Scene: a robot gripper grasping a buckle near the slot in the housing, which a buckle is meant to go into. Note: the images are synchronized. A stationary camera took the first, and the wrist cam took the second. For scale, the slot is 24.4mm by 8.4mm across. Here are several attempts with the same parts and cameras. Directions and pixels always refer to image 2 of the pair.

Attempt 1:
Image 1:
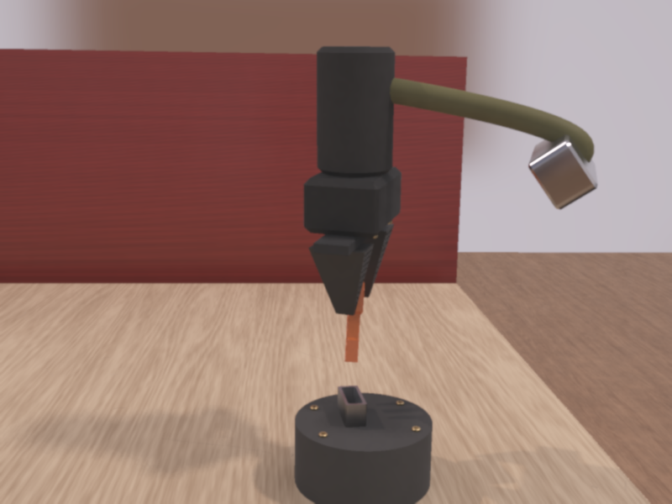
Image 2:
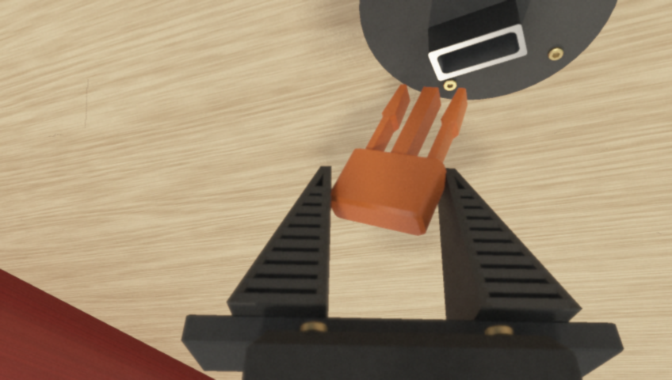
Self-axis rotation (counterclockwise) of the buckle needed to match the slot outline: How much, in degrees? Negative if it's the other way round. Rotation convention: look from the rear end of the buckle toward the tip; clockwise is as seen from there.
+9

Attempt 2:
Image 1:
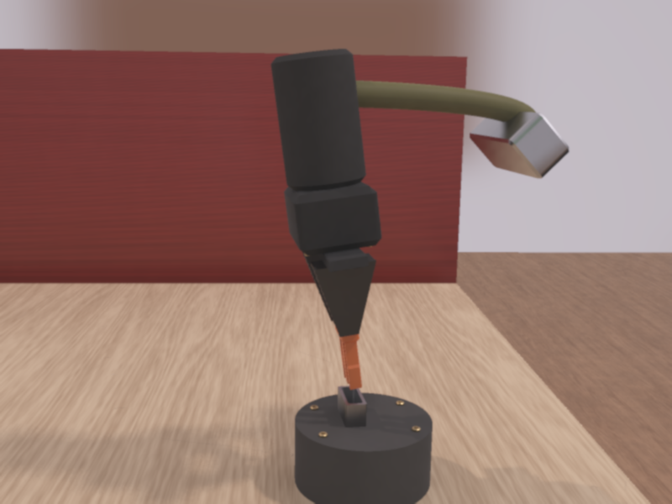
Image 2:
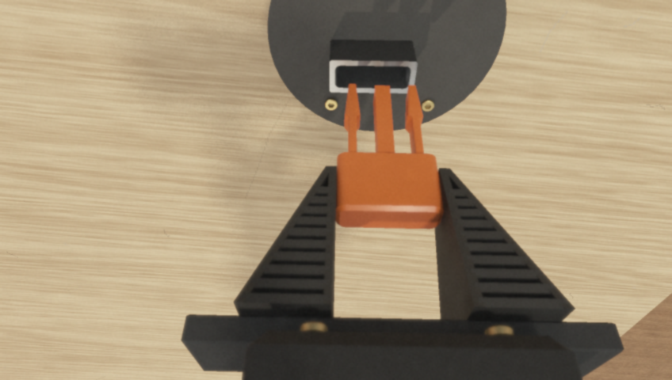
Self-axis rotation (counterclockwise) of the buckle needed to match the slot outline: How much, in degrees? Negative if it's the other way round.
0

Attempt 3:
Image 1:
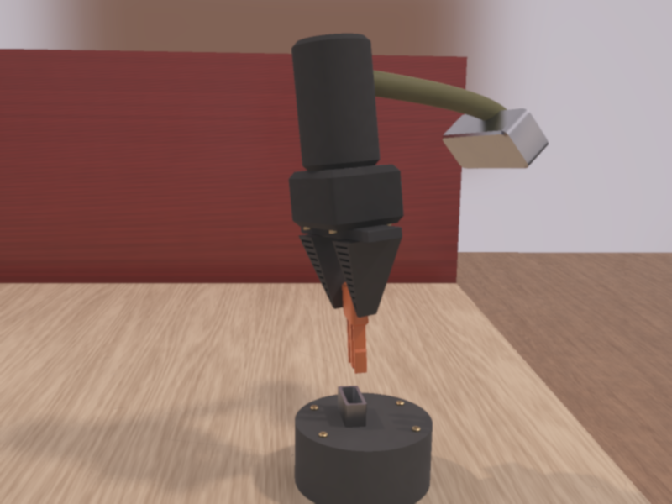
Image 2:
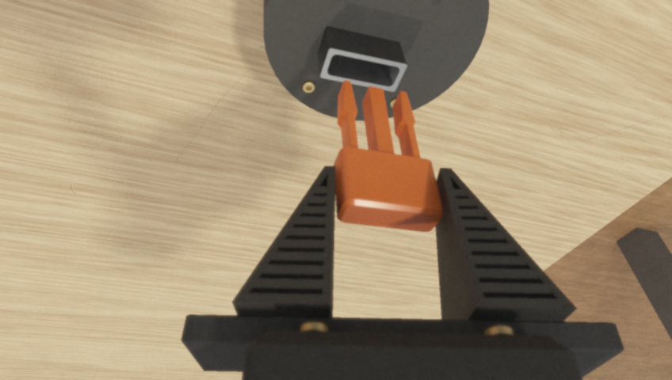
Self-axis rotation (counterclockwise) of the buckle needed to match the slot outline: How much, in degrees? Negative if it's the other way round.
-1

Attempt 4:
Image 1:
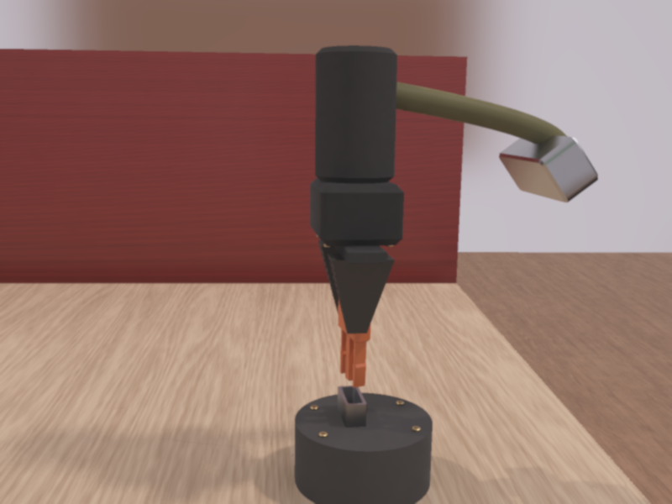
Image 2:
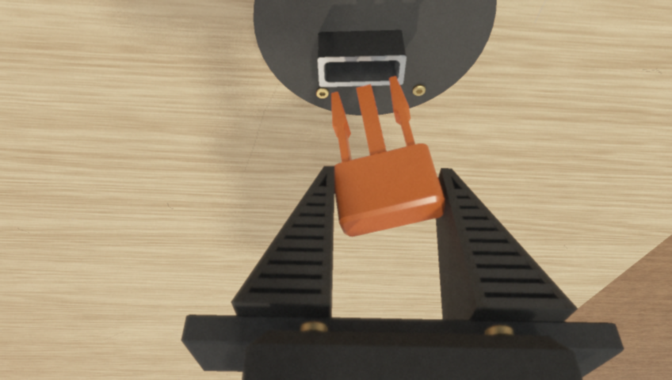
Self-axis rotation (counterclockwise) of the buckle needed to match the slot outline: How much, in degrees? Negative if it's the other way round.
-13

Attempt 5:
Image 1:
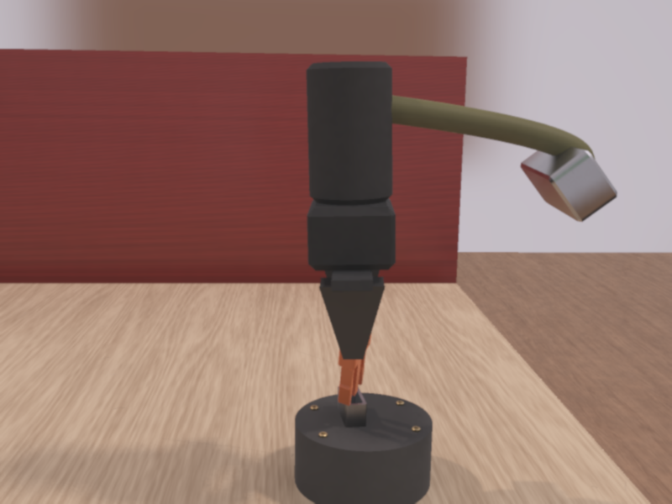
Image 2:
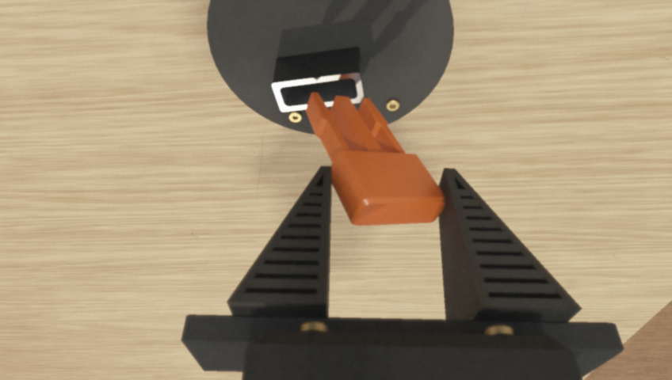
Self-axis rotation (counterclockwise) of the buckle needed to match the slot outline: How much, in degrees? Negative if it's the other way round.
+31

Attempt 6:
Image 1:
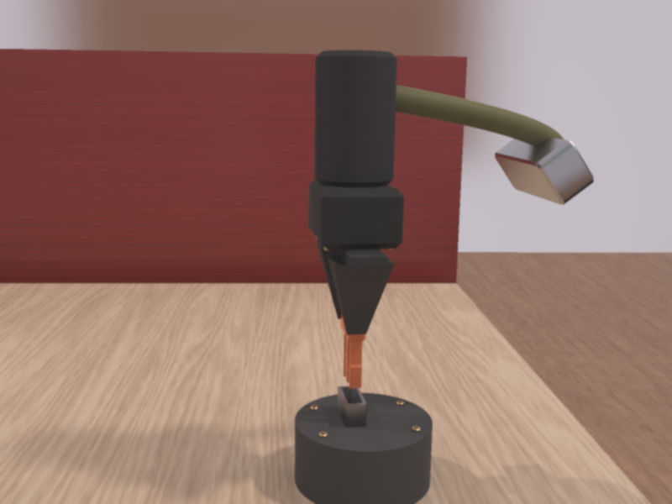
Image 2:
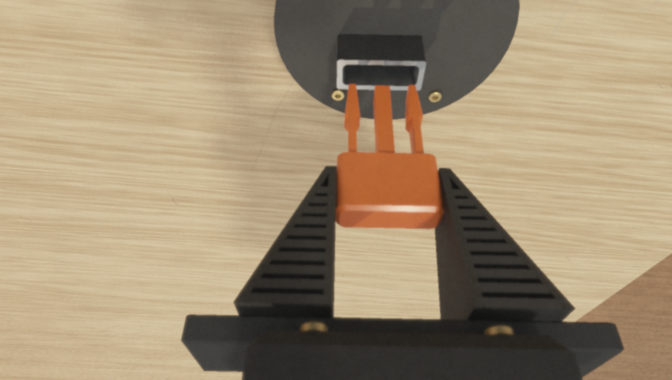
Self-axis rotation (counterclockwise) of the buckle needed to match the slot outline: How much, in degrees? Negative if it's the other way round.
0
